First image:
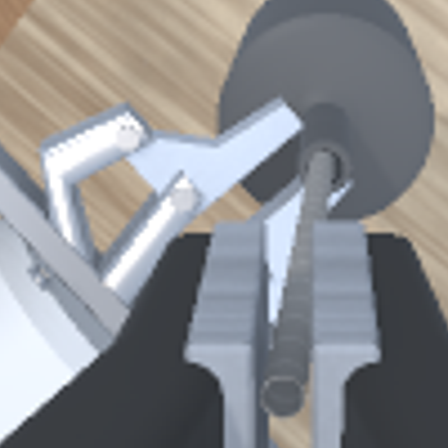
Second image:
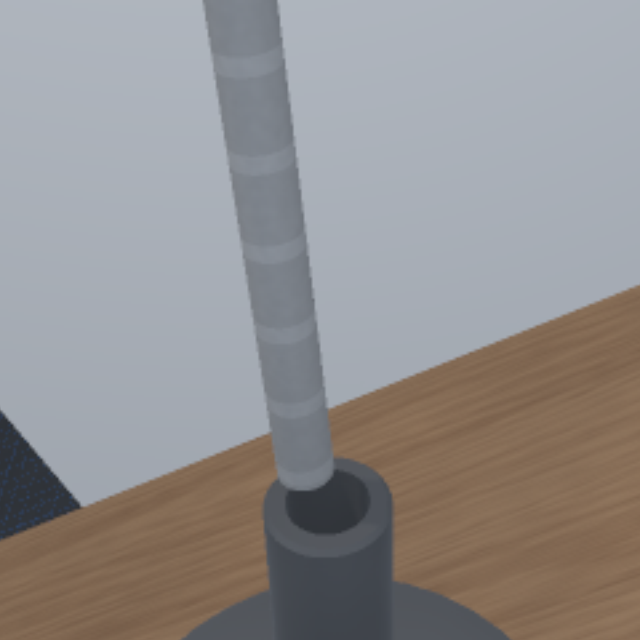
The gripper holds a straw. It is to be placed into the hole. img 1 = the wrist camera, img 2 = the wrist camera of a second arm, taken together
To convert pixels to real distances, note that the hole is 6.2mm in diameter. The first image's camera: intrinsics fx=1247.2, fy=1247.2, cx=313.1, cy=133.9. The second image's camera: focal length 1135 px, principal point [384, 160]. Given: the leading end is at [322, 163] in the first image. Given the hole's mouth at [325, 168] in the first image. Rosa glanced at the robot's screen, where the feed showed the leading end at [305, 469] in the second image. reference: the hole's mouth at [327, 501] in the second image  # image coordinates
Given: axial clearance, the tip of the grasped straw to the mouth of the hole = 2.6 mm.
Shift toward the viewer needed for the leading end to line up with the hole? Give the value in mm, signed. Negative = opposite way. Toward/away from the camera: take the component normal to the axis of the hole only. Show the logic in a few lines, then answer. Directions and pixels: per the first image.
The first image: leading end at [322, 163], hole at [325, 168]
The second image: leading end at [305, 469], hole at [327, 501]
Let g be the gap along the axis, d the offset away from the first image's camera, and s the offset to the right in the first image
s ≈ -0.5 mm
In the first image it looks -0.8 mm out along the axis: 0.26 g + 0.96 d = -0.8
In the second image it looks 2.3 mm out along the axis: 0.68 g - 0.52 d + 0.52 s = 2.3
Solving: g = 2.6 mm, d = -1.5 mm
=> -1.5
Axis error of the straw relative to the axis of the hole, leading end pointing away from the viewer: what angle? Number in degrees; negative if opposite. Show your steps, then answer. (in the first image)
If it were straight, the straw would be seen about 15° from end-on
It's seen about 12° from end-on
Its rear end leans 15 - 12 = 3° toward the viewer, so its leading end points away from the viewer
=> 3
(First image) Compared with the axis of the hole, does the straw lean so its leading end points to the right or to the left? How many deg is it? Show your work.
Leading end at [322, 163]
50 mm back along its center line: [308, 245]
If it were straight, that would be at [320, 264]
The difference has a component of 11.9 px to the left
At about 7.74 px/mm, that's 11.9 / 7.74 = 1.5 mm
Its rear end leans asin(1.5 / 50) = 2° that way, so its leading end points to the right
=> Right, 2°
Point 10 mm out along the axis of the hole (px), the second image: [322, 397]
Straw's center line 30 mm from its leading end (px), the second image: [253, 96]
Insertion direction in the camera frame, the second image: [0.01, 0.86, 0.51]
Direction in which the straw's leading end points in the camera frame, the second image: [0.07, 0.86, 0.50]
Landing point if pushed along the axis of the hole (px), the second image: [307, 495]
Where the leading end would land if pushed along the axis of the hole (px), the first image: [322, 159]
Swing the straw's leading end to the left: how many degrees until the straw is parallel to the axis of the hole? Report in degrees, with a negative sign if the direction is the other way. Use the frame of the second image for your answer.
3
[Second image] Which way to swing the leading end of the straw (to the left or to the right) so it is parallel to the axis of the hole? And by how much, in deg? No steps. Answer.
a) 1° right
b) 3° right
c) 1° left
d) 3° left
d
